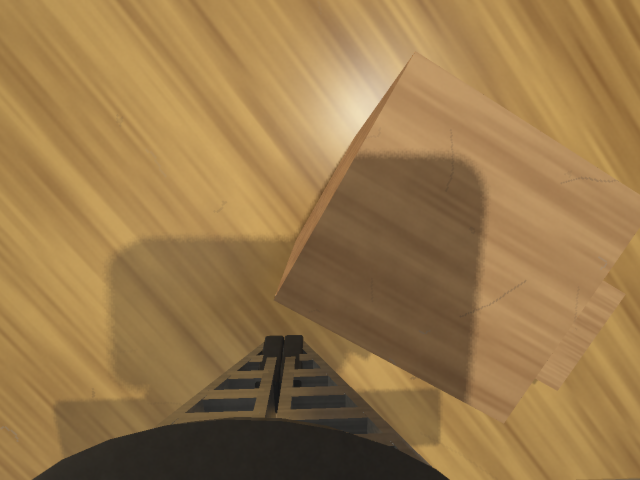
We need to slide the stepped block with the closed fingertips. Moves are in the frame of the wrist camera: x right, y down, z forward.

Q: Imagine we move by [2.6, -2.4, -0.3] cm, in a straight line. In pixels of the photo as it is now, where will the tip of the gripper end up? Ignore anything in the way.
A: [365, 275]

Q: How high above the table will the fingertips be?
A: 1.4 cm

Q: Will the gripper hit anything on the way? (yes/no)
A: yes
